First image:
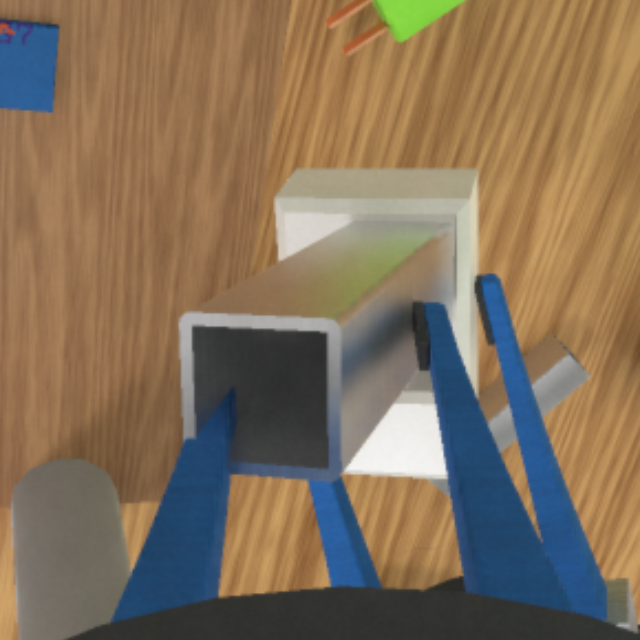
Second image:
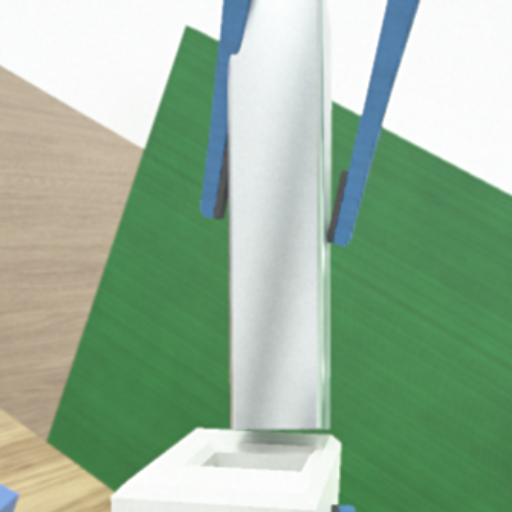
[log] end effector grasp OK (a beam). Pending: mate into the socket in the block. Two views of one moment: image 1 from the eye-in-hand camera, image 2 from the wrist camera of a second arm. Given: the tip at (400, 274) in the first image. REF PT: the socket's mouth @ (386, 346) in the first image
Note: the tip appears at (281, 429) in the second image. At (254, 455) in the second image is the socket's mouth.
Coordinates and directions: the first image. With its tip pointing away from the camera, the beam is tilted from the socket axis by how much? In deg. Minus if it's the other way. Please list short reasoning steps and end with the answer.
Tip at (400, 274)
50 mm back along its center line: (335, 331)
If it were straight, that would be at (356, 392)
The difference has a component of 47.3 px toward the camera
At about 5.98 px/mm, that's 47.3 / 5.98 = 7.9 mm
Its rear end leans asin(7.9 / 50) = 9° that way, so its tip points away from the camera
So: 9
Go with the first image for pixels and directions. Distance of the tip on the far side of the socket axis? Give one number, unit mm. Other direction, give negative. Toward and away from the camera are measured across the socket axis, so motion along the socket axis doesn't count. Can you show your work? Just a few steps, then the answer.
The first image: tip at (400, 274), socket at (386, 346)
The second image: tip at (281, 429), socket at (254, 455)
Let g be the gap along the axis, d the offset away from the first image's camera, and s the offset to the right in the first image
s ≈ -2.2 mm
In the first image it looks -13.4 mm out along the axis: 0.43 g + 0.9 d + 0.01 s = -13.4
In the second image it looks 6.0 mm out along the axis: 0.98 g - 0.19 d - 0.1 s = 6.0
Solving: g = 2.8 mm, d = -16.2 mm
So: -16.2
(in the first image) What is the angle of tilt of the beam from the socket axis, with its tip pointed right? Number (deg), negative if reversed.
7
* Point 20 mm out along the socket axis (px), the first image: (371, 391)
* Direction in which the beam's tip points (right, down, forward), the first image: [0.26, -0.23, 0.94]
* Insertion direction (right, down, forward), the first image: [0.20, -0.41, 0.89]
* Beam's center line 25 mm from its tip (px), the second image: (281, 315)
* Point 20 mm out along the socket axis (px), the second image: (256, 358)
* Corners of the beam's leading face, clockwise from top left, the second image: (229, 429), (322, 427), (329, 429), (246, 430)
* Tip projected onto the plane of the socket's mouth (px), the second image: (281, 441)
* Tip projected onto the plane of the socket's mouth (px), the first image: (402, 269)
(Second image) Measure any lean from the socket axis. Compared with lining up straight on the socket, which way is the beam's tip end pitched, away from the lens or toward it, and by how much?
Toward the lens, 11°
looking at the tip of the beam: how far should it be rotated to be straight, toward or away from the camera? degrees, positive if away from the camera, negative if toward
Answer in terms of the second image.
+11°
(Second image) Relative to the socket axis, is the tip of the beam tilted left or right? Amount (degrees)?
2 degrees right
